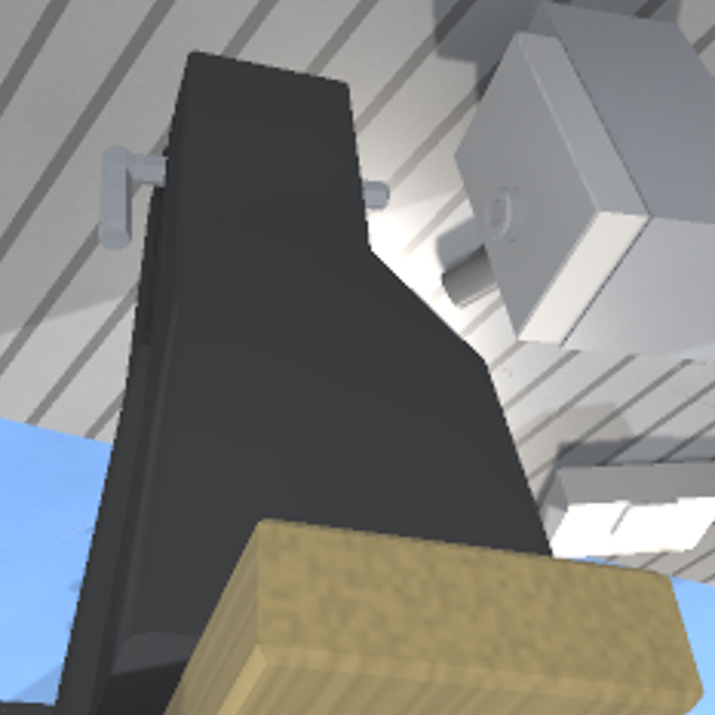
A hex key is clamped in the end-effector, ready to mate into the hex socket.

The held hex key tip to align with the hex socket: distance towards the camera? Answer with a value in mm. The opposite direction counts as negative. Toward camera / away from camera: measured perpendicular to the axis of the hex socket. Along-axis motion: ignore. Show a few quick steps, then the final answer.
Tip at [385, 196], hex socket at [495, 213]
Gap along the axis ≈ 15.2 mm
Pushed straight in, it lands at [492, 209]
Its miss has a component of 3.3 px further from the camera
Scale that way ≈ 3.5 px/mm
Offset = 3.3 / 3.5 = 0.9 mm
Final answer: +0.9

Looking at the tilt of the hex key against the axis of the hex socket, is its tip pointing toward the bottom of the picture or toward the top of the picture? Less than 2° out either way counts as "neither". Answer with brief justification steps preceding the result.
Tip at [385, 196]
30 mm back along its center line: [153, 170]
If it were straight, that would be at [154, 170]
The difference has a component of 0.6 px toward the bottom of the picture
At about 8.25 px/mm, that's 0.6 / 8.25 = 0.1 mm
Its back end leans asin(0.1 / 30) = 0° that way
Final answer: neither

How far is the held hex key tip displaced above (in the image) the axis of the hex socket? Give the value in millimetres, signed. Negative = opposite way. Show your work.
Tip at [385, 196], hex socket at [495, 213]
Gap along the axis ≈ 15.2 mm
Pushed straight in, it lands at [492, 209]
Its miss has a component of 3.9 px toward the top of the picture
Scale that way ≈ 7.61 px/mm
Offset = 3.9 / 7.61 = 0.5 mm
Final answer: +0.5

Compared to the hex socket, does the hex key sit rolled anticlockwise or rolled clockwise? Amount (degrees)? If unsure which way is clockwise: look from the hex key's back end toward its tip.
Unclear from this view: somewhere between 15° clockwise and 34° anticlockwise. I'd look again from closer, or from another side.

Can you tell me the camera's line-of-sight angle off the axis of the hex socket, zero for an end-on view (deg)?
63°
